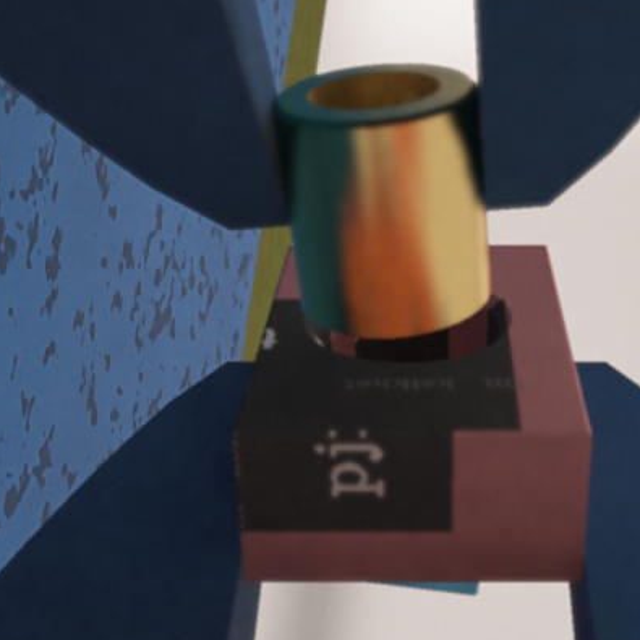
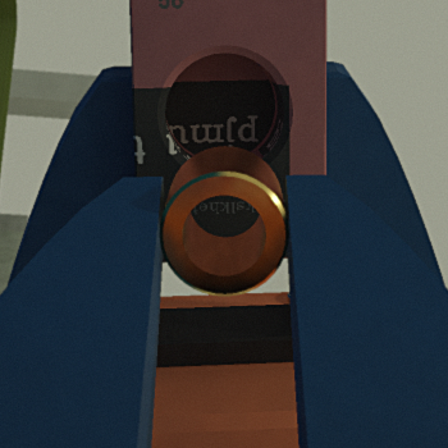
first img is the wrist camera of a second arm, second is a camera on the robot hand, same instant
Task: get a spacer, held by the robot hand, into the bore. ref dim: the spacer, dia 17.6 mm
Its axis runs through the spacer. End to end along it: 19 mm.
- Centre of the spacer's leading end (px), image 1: (396, 293)
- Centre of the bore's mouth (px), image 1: (408, 316)
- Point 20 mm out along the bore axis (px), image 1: (406, 129)
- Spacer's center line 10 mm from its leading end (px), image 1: (385, 191)
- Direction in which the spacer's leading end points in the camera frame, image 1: [0.08, 0.87, 0.49]
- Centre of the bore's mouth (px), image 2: (225, 114)
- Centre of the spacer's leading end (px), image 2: (225, 202)
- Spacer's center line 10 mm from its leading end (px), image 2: (224, 218)
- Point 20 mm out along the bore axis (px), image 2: (235, 128)
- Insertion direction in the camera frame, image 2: [-0.06, -0.17, 0.98]
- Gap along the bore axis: 8.2 mm
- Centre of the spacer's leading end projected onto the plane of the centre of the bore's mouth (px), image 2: (222, 192)
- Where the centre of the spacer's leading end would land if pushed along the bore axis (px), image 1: (397, 371)

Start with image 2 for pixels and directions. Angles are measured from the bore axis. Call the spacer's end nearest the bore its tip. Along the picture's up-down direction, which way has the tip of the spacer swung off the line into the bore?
Upward

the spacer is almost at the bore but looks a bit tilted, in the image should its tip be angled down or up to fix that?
its tip should be angled down.

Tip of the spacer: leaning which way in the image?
Right

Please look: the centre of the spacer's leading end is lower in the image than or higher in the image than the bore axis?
Lower

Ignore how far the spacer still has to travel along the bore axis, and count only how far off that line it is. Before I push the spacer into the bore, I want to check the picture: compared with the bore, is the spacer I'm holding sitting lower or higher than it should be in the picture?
lower
